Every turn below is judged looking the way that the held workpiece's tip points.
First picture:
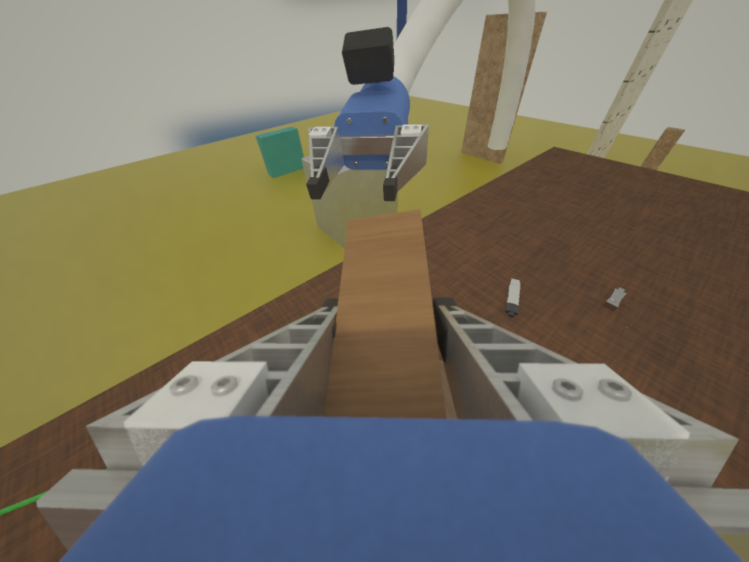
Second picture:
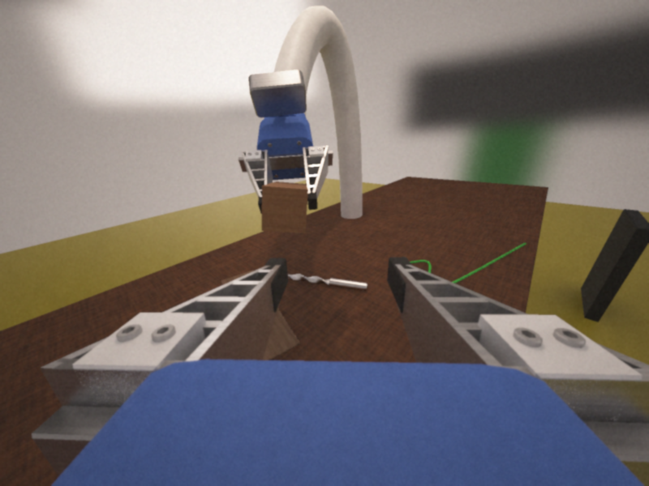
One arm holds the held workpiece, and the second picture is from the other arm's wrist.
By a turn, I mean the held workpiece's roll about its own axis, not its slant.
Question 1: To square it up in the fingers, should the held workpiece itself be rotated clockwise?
yes
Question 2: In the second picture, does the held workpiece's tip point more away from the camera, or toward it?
toward
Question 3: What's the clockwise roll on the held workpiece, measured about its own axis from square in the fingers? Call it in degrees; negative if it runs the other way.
-9
